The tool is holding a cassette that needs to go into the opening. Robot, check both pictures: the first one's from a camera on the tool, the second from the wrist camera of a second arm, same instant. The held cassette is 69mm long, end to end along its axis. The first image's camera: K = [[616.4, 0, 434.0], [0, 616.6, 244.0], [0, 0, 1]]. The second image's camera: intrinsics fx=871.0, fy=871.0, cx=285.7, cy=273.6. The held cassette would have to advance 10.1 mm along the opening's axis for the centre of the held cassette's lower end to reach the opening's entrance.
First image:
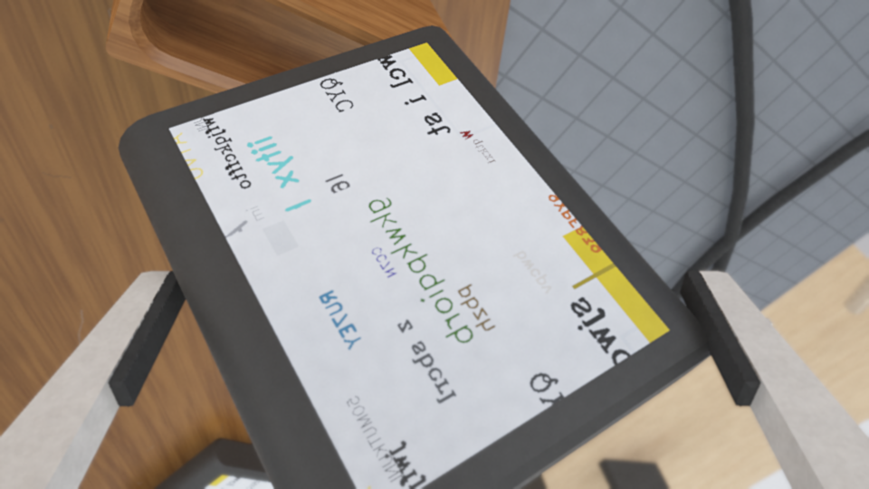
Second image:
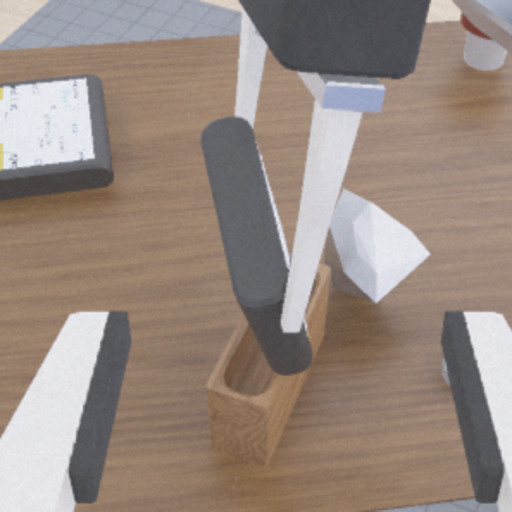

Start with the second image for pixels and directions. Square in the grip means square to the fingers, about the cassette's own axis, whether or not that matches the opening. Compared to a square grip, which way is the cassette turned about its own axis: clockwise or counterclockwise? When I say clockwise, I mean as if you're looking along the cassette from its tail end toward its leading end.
clockwise
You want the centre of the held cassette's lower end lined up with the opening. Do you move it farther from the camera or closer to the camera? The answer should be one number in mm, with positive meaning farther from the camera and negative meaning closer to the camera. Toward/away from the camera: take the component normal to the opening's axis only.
-4.4
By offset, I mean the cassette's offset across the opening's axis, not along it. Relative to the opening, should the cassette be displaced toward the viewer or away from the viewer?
Toward the viewer
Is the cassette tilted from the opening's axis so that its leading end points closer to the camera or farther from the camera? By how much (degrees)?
19° farther
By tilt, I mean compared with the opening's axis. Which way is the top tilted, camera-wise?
Toward the camera.
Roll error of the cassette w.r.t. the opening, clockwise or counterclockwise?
counterclockwise
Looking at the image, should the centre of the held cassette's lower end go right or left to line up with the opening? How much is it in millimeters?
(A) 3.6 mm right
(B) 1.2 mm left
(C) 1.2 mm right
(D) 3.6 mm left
B
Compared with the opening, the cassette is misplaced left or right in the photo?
Right
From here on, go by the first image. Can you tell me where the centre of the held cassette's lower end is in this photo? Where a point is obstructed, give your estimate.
(297, 96)
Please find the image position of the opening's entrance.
(315, 72)
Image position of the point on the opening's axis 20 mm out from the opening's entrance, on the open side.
(333, 138)
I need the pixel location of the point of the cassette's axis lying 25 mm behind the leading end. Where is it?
(371, 205)
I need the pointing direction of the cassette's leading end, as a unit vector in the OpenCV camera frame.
[-0.53, -0.75, 0.40]
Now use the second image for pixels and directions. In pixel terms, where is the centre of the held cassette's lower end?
(276, 295)
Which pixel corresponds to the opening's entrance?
(272, 323)
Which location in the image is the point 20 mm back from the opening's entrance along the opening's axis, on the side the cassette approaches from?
(272, 286)
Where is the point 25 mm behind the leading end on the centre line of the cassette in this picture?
(265, 267)
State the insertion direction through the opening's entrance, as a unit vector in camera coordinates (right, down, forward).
[-0.02, 0.65, 0.76]
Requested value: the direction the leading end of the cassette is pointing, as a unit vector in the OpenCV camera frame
[0.12, 0.37, 0.92]
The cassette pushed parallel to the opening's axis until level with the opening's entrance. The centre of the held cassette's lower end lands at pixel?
(275, 313)
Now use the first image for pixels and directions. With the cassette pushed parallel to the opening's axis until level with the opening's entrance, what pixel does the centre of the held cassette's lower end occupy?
(291, 65)
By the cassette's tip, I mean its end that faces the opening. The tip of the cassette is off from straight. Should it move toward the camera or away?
away
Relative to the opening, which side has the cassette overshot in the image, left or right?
Left
